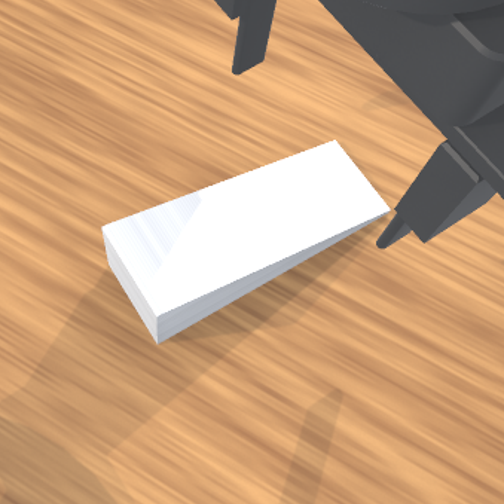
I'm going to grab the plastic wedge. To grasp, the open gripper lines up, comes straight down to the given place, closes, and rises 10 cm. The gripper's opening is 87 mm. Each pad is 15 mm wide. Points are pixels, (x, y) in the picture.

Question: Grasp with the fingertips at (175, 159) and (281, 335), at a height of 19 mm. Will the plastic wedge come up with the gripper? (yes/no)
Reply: yes
